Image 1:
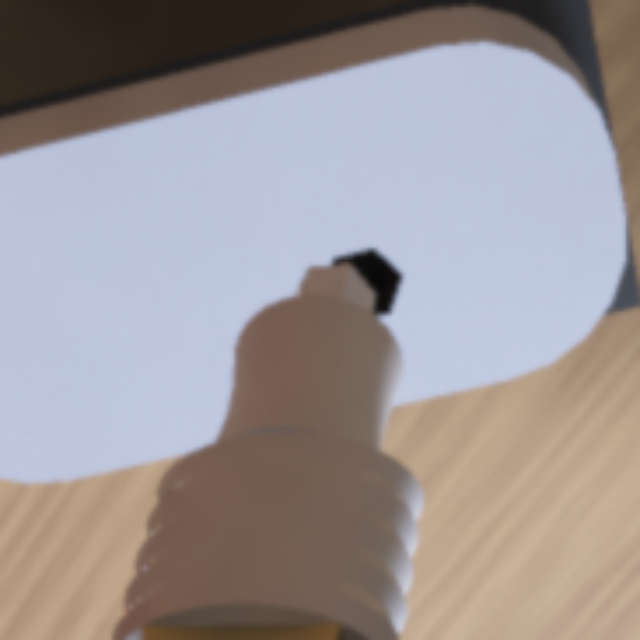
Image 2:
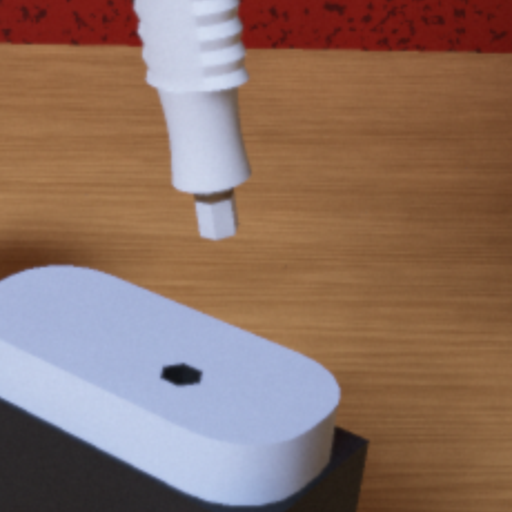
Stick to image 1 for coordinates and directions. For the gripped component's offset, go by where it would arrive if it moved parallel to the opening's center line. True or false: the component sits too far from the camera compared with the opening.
False

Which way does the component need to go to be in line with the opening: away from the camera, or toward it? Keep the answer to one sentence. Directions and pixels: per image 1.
It needs to go away from the camera.

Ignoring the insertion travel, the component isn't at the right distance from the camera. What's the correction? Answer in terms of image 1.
Move it farther from the camera.

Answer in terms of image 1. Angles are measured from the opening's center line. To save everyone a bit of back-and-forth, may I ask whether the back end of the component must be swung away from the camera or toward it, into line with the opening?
Toward

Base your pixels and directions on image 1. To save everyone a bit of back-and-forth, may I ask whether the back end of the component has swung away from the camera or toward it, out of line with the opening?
Away

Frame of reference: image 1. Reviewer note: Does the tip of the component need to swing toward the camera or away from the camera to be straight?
The tip needs to swing 9° away from the camera.

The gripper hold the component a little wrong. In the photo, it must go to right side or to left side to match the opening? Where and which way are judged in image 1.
Right side

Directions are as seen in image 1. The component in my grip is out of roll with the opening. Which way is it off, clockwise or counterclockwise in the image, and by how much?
Clockwise, by 6°.

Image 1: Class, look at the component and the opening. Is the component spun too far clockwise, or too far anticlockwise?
clockwise

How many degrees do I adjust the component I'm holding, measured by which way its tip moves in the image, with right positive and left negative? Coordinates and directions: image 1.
-10°

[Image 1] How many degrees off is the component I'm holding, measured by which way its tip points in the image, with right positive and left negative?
10°
